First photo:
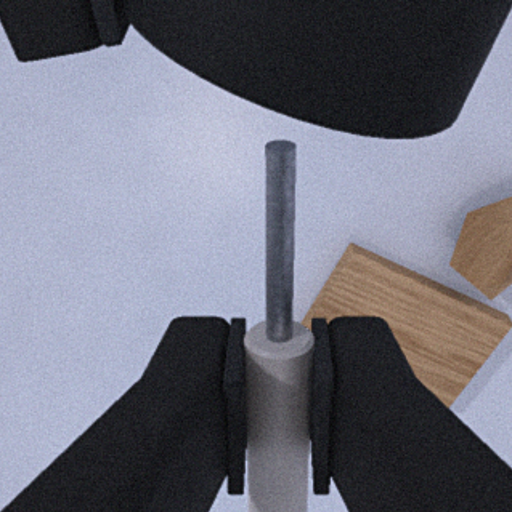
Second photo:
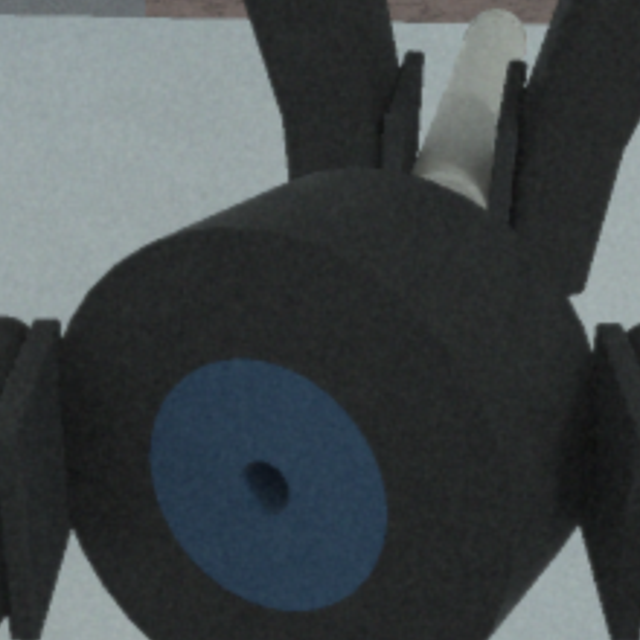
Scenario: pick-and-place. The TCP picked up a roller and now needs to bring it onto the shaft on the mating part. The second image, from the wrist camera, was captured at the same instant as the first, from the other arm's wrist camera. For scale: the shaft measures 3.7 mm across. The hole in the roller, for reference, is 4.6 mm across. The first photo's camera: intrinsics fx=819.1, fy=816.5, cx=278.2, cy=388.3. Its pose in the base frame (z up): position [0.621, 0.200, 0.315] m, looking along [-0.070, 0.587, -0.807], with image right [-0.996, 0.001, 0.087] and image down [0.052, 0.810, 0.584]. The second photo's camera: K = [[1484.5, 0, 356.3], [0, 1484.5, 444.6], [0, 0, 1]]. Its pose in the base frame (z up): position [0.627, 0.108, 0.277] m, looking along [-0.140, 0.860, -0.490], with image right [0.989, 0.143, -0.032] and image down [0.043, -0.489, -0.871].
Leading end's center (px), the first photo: x=290, y=51
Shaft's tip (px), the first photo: x=280, y=145
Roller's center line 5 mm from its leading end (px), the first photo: x=305, y=7
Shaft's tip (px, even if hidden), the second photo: x=413, y=310
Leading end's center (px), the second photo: x=384, y=395
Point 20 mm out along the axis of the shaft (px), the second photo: x=384, y=403
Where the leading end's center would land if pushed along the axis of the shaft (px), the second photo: x=398, y=353
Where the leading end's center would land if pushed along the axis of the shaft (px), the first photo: x=289, y=131
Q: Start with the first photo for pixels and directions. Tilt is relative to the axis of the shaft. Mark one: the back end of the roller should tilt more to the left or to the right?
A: left
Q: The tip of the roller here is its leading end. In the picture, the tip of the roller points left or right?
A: left
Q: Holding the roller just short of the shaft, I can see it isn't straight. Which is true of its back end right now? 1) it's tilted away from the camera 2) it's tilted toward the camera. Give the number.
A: 2
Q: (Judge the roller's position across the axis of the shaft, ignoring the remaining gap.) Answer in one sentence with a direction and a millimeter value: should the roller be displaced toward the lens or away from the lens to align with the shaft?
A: It should be displaced 4.5 mm toward the lens.
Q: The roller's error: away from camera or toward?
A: Away from the camera.
